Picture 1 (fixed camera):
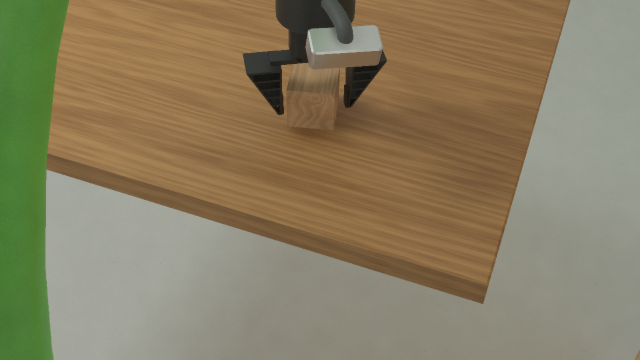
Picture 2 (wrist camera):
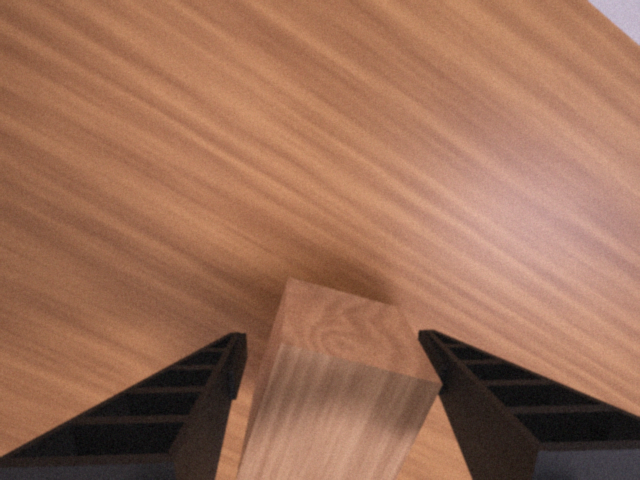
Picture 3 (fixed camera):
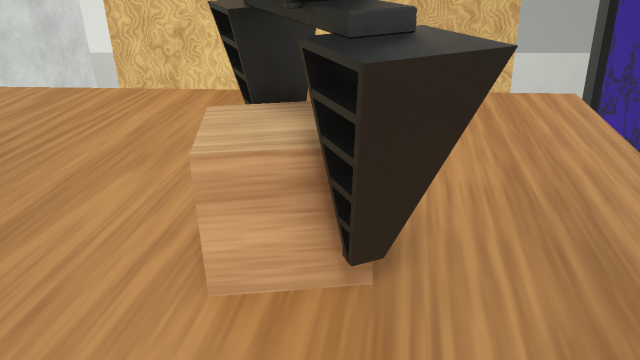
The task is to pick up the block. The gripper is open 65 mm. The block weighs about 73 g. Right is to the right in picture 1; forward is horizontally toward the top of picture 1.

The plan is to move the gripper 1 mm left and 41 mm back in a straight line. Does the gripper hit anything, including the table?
No
